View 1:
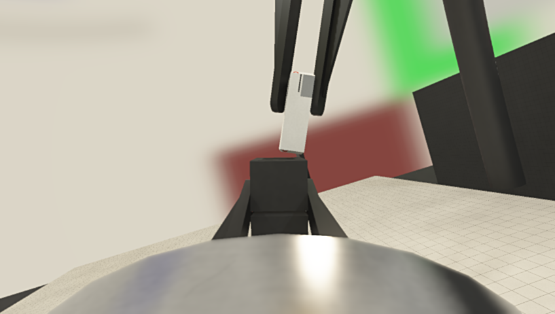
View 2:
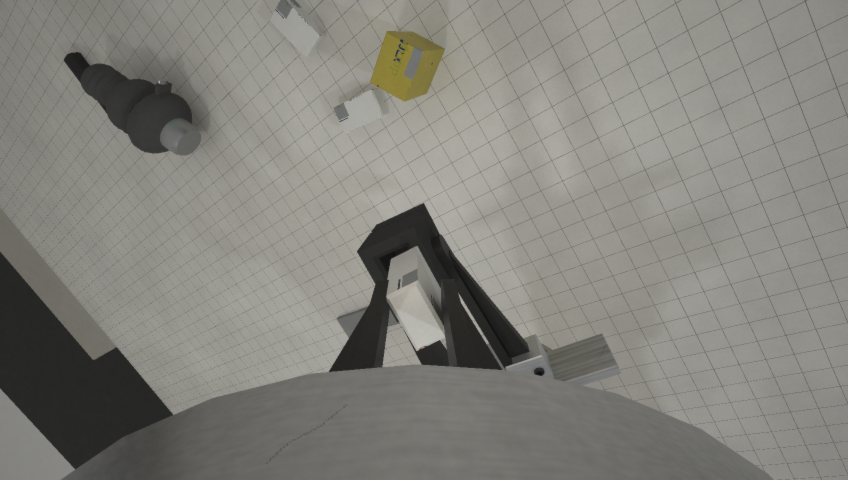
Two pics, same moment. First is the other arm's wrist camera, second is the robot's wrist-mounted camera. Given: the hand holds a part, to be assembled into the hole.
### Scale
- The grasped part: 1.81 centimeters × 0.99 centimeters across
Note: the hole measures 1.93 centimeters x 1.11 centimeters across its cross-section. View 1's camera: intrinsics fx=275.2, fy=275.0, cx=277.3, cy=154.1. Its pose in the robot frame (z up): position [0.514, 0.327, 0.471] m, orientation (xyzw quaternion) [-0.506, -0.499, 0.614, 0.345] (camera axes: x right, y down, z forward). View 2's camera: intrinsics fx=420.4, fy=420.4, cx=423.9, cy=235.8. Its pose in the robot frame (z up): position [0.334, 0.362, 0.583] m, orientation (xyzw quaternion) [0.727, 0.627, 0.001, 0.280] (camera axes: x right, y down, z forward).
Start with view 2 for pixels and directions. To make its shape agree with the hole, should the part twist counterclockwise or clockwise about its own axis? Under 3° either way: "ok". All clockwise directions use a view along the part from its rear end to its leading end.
ok
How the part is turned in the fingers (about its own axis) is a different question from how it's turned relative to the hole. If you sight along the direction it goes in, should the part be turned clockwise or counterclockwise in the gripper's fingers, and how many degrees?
Clockwise, 28 degrees
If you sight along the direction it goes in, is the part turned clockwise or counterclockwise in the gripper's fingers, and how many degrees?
Counterclockwise, 28 degrees
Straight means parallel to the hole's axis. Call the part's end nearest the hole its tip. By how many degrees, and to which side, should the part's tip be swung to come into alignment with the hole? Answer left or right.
6 degrees, right
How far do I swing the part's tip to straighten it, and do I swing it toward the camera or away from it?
7°, toward the camera
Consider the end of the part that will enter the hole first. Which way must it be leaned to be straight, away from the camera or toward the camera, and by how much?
Toward the camera, 7°
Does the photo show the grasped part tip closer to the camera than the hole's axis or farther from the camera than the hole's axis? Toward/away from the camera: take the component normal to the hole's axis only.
closer
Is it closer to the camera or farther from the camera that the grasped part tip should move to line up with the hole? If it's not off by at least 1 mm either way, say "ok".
farther
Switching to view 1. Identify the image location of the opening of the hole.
(278, 158)
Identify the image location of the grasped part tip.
(290, 152)
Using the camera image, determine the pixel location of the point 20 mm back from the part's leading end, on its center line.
(296, 107)
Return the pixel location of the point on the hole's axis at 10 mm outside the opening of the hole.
(278, 135)
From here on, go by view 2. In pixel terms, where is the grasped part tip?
(416, 274)
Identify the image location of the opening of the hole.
(404, 276)
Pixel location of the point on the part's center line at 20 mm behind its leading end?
(416, 297)
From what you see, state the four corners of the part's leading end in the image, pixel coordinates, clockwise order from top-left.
(395, 259), (415, 248), (437, 288), (417, 298)
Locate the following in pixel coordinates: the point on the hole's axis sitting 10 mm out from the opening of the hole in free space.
(399, 289)
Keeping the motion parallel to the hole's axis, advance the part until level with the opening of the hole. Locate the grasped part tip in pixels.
(417, 271)
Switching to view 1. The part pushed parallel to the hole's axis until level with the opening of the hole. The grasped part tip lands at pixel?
(290, 158)
